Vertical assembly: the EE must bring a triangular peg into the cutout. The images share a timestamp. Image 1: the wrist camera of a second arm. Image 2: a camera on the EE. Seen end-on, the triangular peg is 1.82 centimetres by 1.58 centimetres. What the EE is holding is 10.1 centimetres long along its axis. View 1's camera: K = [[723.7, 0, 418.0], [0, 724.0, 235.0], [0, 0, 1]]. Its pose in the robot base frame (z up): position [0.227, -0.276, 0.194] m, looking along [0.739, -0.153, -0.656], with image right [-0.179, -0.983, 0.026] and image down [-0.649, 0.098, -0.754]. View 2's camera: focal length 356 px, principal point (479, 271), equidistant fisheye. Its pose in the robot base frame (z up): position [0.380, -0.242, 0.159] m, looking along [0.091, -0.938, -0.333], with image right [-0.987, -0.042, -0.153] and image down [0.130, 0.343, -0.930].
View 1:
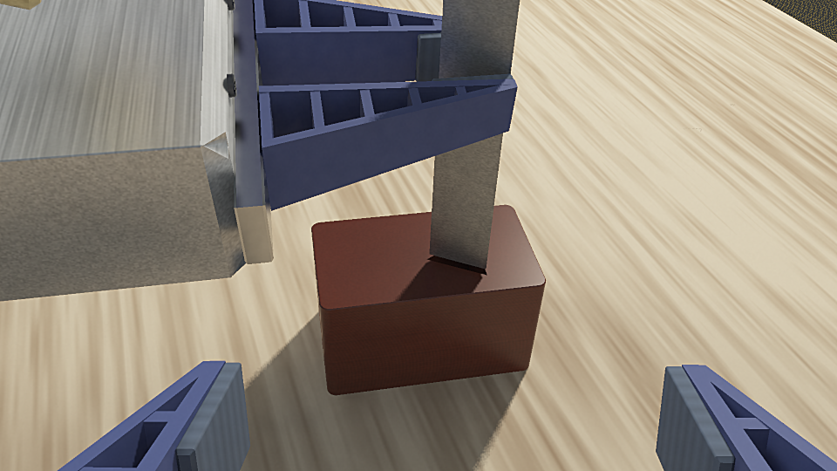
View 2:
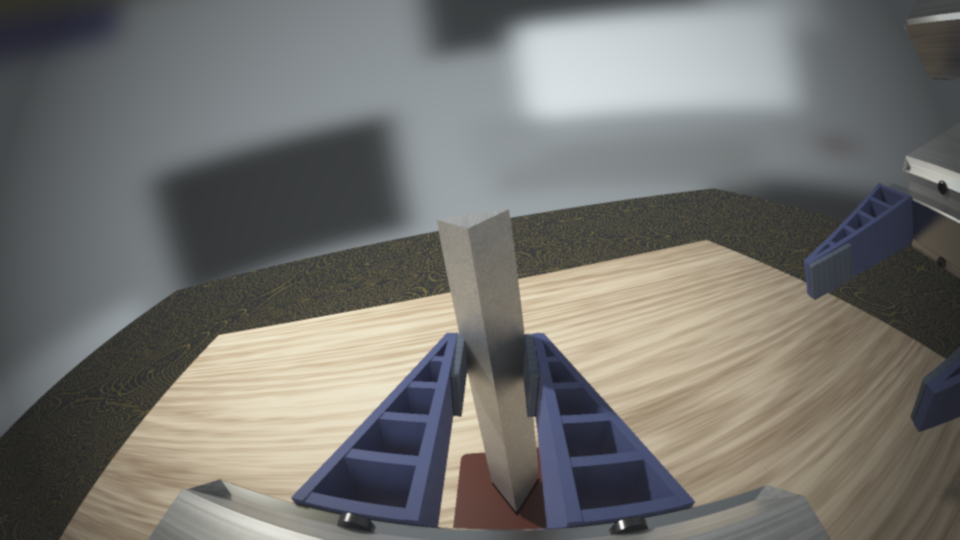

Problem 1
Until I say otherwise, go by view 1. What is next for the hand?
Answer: It's lined up and straight, so push it straight in.
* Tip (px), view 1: (462, 250)
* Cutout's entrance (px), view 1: (462, 255)
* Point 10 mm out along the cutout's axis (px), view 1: (464, 231)
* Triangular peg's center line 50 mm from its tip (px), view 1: (475, 111)
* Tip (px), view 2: (515, 489)
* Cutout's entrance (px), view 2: (516, 492)
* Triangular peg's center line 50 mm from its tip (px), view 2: (499, 392)
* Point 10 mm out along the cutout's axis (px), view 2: (514, 477)
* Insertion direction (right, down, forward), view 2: [0.15, 0.93, 0.33]
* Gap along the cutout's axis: 2 mm
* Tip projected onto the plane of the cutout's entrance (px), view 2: (516, 492)
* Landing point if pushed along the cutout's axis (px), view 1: (462, 255)
